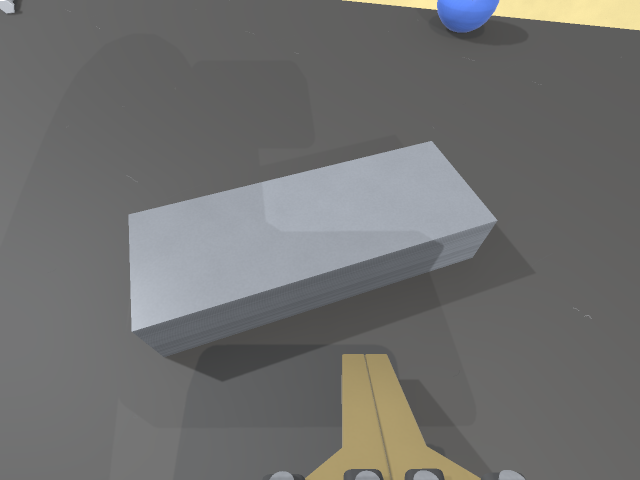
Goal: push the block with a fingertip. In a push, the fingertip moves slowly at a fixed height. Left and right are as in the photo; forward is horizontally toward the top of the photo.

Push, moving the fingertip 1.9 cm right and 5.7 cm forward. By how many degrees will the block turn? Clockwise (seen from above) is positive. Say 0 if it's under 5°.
-21
